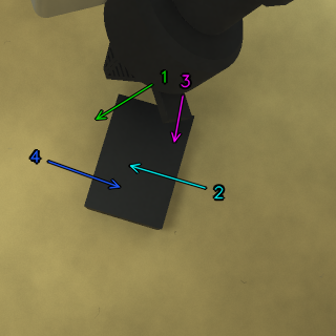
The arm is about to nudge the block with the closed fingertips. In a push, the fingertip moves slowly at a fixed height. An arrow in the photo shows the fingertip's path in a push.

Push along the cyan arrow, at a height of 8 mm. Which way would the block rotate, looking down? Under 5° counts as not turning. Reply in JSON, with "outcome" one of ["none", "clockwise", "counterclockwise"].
{"outcome": "none"}

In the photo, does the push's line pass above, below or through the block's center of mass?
Through it

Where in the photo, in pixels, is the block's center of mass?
(138, 164)

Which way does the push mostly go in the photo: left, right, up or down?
left
